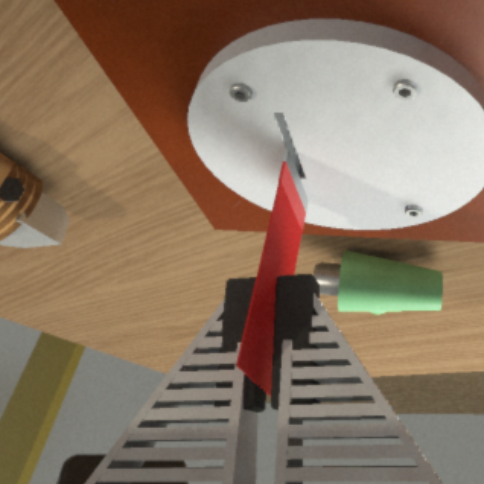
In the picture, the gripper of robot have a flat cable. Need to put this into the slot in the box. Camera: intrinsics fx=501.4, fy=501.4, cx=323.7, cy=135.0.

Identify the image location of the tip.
[297, 176]
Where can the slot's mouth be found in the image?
[290, 148]
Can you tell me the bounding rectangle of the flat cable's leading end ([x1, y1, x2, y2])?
[286, 148, 308, 200]
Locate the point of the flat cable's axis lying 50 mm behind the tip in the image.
[256, 376]
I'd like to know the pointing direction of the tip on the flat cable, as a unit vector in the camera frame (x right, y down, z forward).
[0.14, -0.78, 0.61]
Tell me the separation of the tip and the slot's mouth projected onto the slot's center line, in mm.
0 mm
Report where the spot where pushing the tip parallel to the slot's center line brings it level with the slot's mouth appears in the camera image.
[298, 175]
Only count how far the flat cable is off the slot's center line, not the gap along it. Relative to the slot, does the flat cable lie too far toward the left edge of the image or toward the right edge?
It lies too far toward the right edge.
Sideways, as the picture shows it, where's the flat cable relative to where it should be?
Too far right
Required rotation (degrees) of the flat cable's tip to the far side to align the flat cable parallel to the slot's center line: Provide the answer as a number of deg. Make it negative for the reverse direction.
0
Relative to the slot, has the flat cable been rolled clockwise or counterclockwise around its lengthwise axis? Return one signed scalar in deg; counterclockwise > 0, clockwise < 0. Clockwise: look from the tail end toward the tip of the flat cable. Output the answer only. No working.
0
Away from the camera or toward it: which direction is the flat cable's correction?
Toward the camera.
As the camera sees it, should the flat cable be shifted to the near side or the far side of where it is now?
the near side
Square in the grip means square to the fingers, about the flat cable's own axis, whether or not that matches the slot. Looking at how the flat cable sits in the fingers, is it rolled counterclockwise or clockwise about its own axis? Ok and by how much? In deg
0°
